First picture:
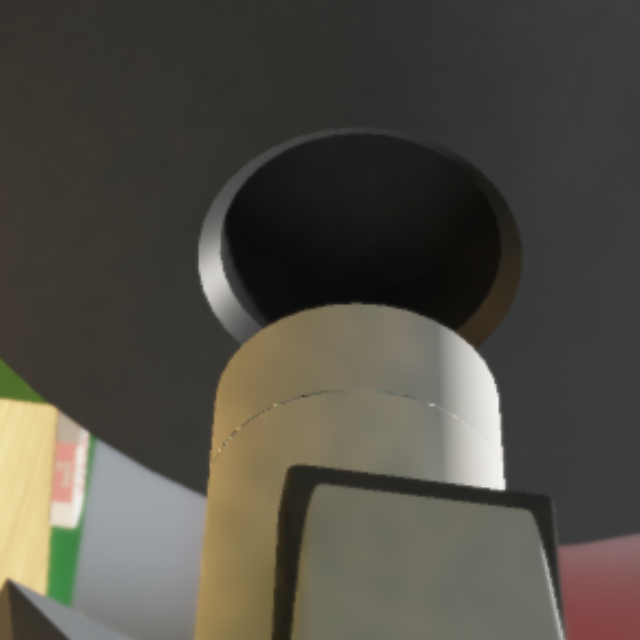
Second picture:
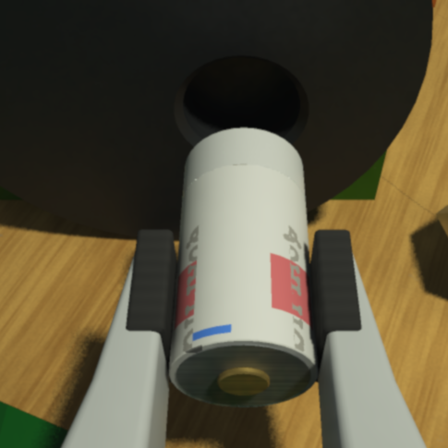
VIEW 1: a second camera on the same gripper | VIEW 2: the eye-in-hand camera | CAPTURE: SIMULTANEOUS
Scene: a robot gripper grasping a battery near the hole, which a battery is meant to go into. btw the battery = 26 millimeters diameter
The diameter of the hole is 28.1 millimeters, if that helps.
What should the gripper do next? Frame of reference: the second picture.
It's lined up and straight, so guide it straight in.
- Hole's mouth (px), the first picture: (360, 268)
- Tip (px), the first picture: (357, 410)
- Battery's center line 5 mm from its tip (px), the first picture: (356, 450)
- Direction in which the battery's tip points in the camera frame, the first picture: [0.00, -0.81, 0.59]
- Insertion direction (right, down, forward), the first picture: [0.00, -0.81, 0.59]
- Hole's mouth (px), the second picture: (241, 113)
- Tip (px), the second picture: (243, 172)
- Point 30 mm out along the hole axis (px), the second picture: (241, 208)
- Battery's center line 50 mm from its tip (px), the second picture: (243, 378)
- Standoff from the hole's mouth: 19 mm
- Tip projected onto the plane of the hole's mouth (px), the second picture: (243, 113)
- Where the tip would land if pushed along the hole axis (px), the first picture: (358, 272)
